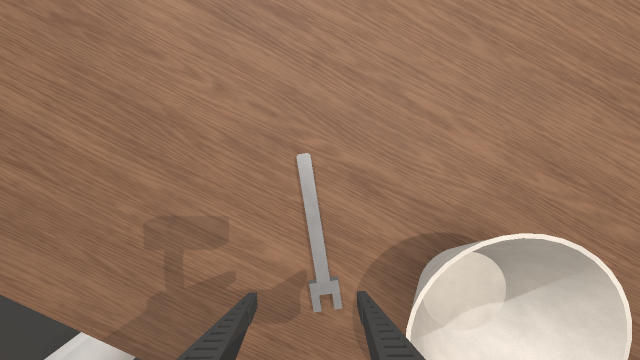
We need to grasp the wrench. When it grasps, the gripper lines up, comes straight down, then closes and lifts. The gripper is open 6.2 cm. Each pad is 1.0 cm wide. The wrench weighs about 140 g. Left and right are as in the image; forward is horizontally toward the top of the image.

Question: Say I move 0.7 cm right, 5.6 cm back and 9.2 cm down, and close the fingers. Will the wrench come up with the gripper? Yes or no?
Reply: Yes

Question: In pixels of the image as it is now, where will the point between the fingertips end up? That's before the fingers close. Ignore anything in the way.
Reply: (319, 298)

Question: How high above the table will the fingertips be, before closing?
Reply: 0.3 cm

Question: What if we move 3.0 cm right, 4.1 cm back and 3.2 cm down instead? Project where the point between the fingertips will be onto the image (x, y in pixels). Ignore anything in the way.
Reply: (349, 324)

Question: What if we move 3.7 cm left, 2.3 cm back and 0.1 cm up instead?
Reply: (247, 334)
